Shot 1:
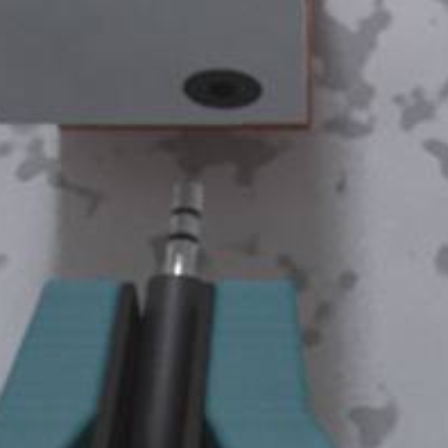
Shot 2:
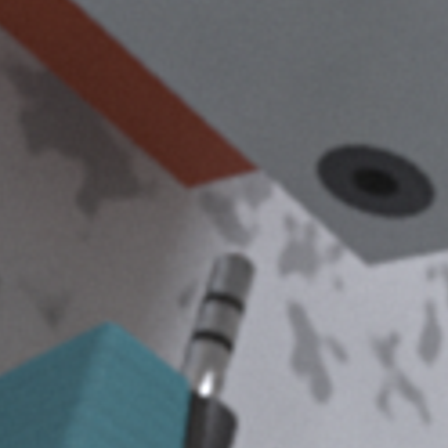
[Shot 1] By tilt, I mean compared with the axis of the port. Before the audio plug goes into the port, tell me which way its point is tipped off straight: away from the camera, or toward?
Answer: Away
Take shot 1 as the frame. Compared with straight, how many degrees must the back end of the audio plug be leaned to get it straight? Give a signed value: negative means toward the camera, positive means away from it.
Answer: +5°
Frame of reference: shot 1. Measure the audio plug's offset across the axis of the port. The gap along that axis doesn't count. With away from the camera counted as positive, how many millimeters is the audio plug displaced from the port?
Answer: 9 mm
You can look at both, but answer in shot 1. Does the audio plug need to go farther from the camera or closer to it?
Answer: Closer to the camera, by 9 mm.
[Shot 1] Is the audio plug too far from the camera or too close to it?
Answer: Too far from the camera, by 9 mm.
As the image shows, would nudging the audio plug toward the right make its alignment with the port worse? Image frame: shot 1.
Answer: No
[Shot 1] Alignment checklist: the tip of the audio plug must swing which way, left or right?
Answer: left
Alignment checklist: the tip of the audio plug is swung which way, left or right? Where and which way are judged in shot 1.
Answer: right
